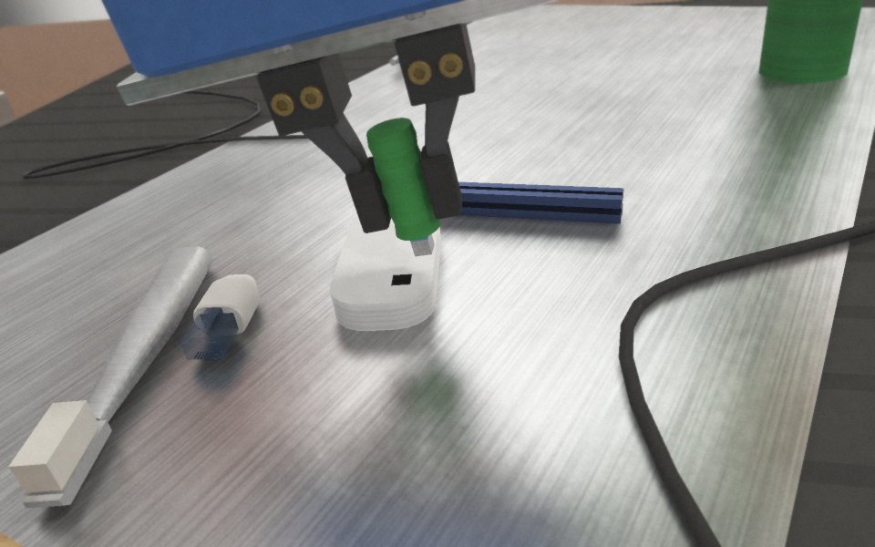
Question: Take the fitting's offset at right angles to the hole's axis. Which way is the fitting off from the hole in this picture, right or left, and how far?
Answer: Right, 9 mm
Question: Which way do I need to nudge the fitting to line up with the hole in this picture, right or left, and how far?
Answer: Left, 9 mm
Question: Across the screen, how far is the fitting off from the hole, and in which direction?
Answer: 9 mm to the right
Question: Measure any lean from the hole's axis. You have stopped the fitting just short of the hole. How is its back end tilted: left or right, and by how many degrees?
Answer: Left, 8°
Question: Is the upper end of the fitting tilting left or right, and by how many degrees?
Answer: Left, 8 degrees
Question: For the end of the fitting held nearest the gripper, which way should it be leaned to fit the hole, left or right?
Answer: right
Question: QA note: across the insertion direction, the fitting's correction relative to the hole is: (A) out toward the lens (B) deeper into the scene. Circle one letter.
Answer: A
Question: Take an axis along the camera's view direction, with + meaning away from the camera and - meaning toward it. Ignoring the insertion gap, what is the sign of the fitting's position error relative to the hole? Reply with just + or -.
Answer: +
